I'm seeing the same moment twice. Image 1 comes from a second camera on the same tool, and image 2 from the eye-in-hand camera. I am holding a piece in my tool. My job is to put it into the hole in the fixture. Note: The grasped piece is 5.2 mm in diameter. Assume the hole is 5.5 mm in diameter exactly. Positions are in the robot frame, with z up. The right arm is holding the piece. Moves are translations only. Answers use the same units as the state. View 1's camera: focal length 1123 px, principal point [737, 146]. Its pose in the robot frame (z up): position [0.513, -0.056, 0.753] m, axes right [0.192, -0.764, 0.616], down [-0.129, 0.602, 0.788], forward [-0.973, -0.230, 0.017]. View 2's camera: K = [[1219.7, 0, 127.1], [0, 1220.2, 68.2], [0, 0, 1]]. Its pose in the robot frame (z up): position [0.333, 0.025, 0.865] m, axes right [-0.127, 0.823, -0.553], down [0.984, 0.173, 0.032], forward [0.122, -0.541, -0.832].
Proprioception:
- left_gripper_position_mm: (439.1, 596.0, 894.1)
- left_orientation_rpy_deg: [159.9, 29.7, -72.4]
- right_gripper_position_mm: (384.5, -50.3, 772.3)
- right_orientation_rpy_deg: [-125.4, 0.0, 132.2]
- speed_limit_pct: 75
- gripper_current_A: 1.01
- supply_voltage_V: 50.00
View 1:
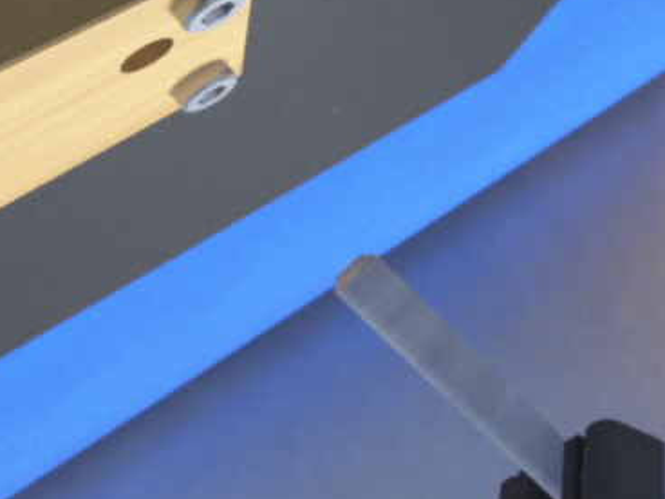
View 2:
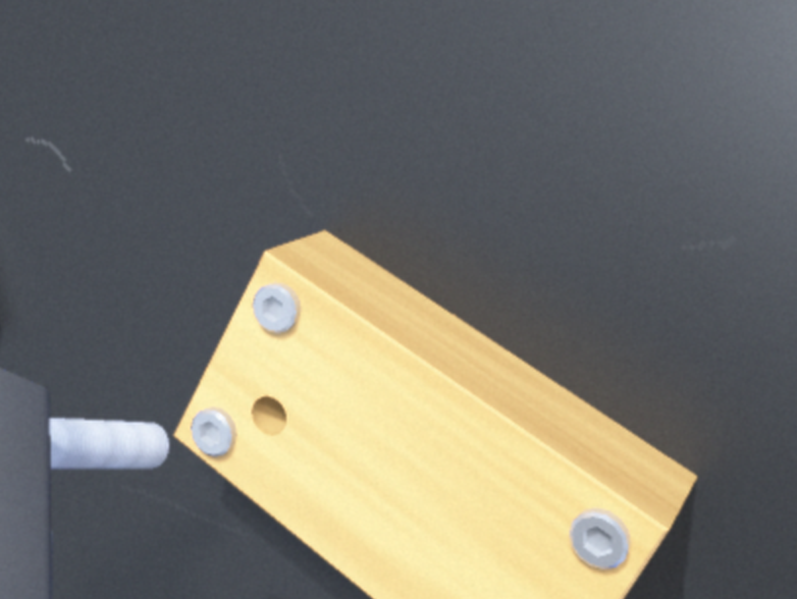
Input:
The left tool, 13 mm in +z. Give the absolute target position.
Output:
(439.1, 596.0, 907.1)
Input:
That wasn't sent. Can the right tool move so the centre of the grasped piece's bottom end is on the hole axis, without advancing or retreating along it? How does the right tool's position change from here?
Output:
(3.2, 2.2, 0.0)
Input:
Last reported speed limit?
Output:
75%
